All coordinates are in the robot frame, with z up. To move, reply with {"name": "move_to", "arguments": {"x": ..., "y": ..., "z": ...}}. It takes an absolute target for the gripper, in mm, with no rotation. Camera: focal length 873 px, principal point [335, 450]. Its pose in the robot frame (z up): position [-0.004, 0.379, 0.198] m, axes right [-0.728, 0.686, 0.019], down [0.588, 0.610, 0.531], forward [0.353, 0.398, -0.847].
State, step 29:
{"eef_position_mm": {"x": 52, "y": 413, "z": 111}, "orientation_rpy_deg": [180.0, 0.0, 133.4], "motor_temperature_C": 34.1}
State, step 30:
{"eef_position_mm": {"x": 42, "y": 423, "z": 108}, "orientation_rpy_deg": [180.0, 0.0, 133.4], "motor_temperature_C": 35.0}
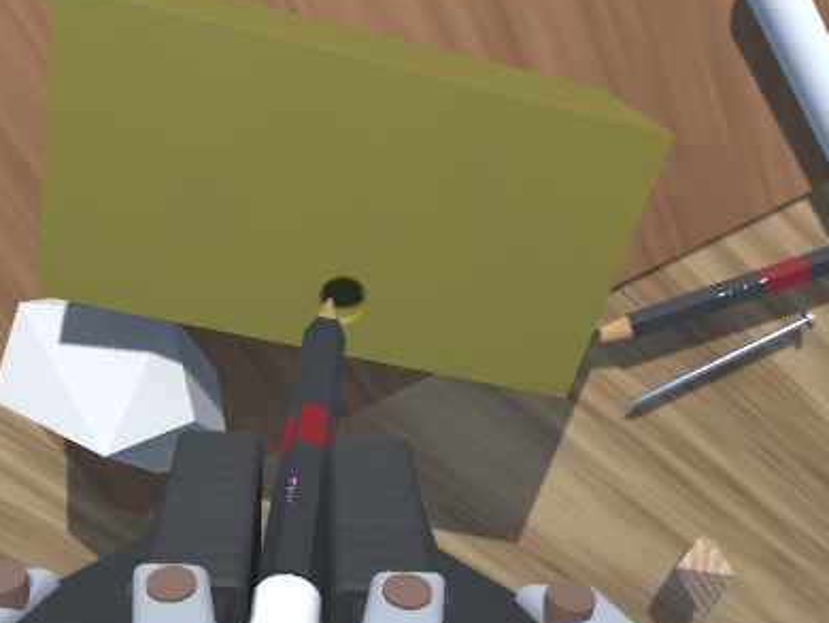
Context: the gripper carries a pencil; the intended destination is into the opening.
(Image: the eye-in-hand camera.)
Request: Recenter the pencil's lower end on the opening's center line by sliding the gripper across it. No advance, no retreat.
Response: {"name": "move_to", "arguments": {"x": 40, "y": 425, "z": 108}}

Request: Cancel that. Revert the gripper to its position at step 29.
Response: {"name": "move_to", "arguments": {"x": 52, "y": 413, "z": 111}}

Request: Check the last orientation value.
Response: [180.0, 0.0, 133.4]
